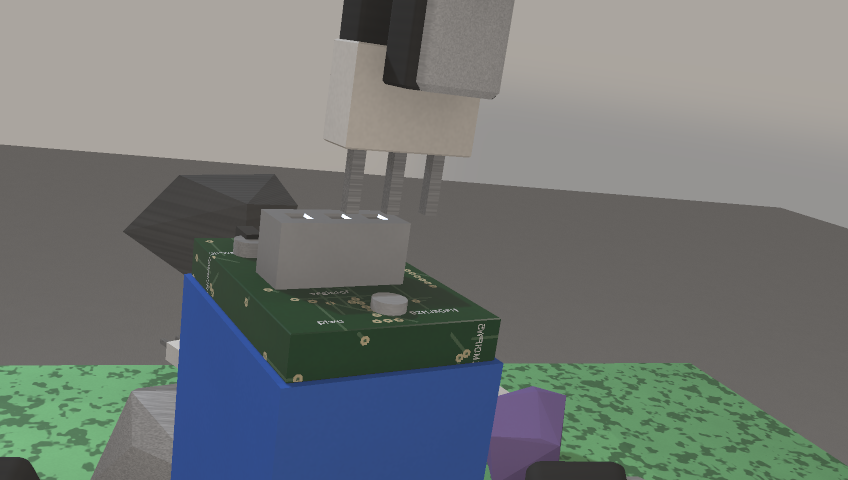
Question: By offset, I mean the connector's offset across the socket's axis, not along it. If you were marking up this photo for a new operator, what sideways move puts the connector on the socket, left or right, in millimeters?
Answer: Left, 9.5 mm
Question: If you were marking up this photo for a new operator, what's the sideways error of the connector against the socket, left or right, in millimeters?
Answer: Right, 9.5 mm
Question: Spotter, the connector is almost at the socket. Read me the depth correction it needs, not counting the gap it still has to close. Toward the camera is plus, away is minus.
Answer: -11.5 mm
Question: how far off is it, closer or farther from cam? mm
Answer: closer, 11.5 mm
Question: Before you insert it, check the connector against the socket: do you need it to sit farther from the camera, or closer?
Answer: Farther
